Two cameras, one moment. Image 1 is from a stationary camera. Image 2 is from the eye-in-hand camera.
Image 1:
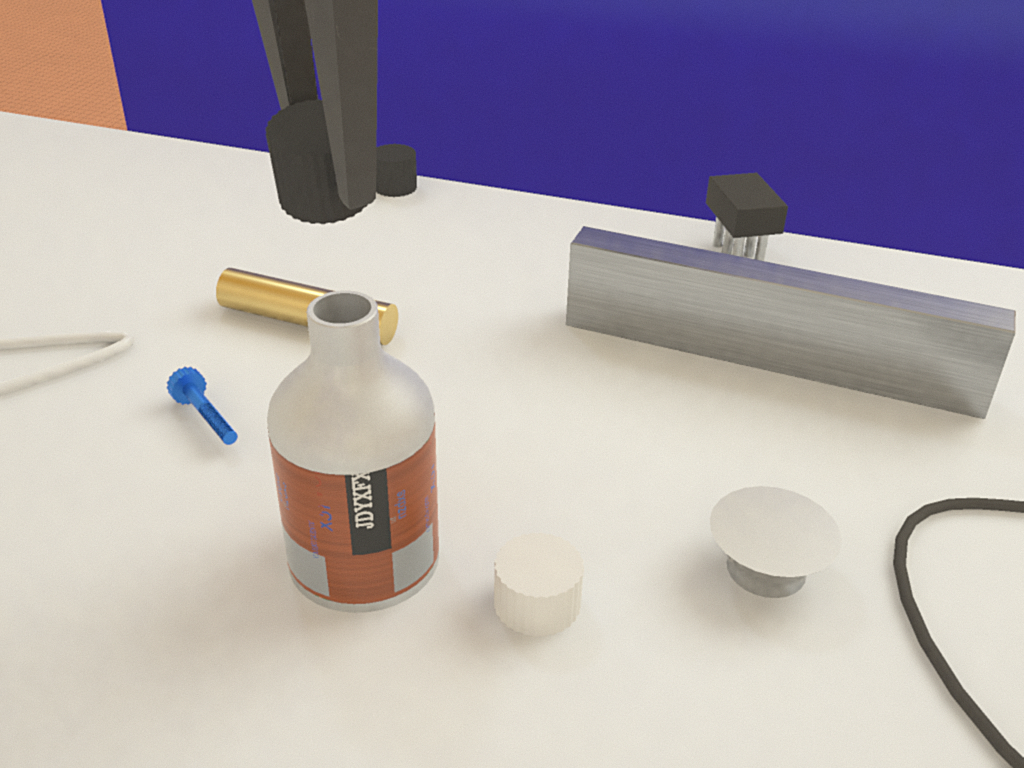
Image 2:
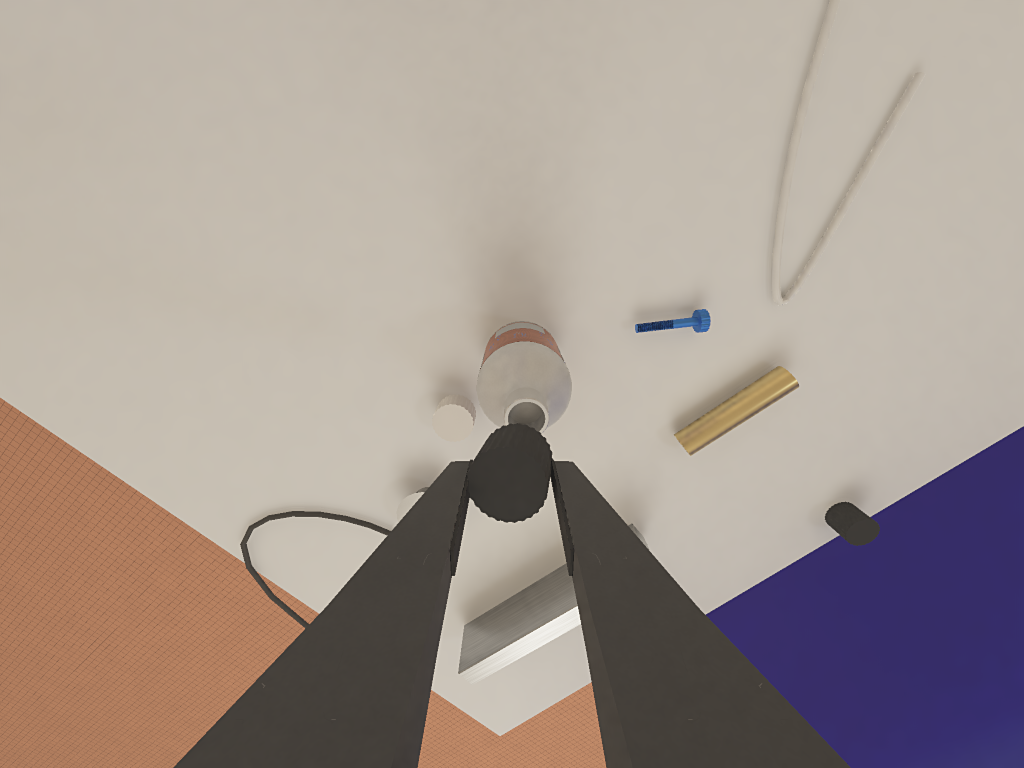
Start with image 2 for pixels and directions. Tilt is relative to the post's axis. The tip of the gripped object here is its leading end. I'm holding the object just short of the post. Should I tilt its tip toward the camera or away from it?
Toward the camera.
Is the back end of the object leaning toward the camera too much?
Yes
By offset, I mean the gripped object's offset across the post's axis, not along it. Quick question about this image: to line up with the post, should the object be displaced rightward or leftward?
It should be displaced rightward.
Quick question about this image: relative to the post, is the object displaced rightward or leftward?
It's displaced leftward.
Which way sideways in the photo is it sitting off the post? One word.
left
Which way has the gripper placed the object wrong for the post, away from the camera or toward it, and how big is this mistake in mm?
Toward the camera, 4 mm.
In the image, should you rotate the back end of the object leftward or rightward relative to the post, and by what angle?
Rightward, 9°
